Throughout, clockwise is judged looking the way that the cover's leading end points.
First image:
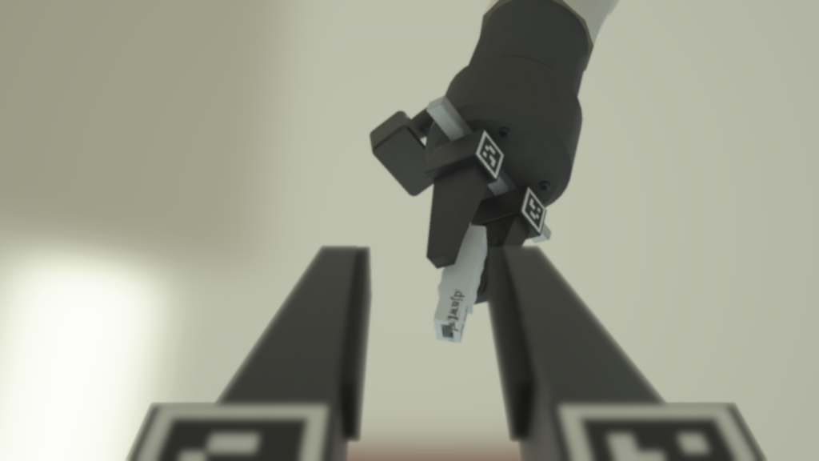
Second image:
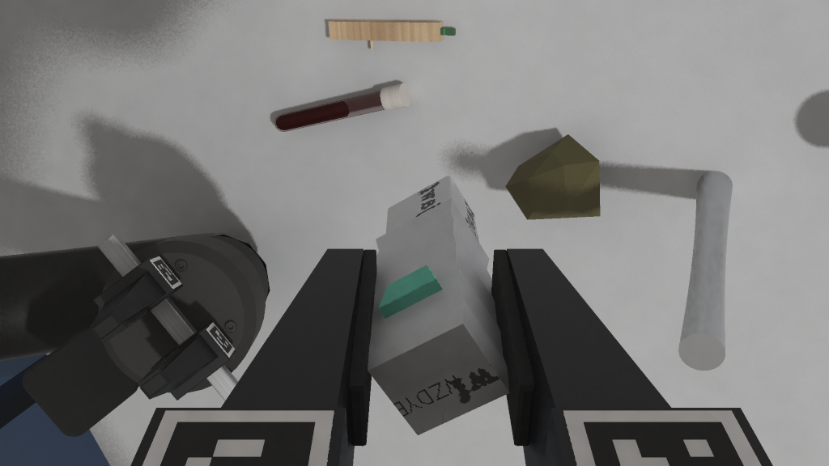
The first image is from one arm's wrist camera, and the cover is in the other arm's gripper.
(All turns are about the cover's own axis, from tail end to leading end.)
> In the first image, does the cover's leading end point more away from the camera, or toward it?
toward

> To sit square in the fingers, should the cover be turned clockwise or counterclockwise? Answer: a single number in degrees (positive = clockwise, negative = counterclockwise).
31

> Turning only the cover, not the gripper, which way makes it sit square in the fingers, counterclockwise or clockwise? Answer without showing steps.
clockwise
